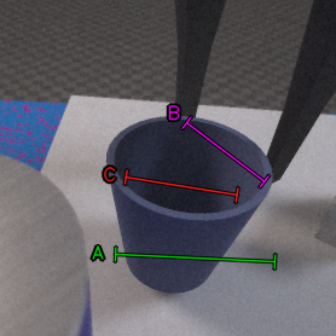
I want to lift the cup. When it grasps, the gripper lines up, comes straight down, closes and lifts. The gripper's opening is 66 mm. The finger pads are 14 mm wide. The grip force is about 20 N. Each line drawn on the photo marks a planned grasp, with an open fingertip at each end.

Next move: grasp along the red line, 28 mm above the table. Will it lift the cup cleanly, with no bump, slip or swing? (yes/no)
no
